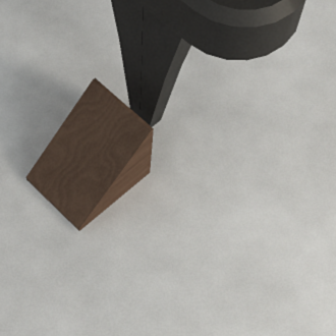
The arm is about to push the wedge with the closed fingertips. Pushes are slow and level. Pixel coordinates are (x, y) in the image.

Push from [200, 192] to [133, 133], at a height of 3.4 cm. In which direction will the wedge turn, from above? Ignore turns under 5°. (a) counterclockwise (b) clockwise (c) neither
a
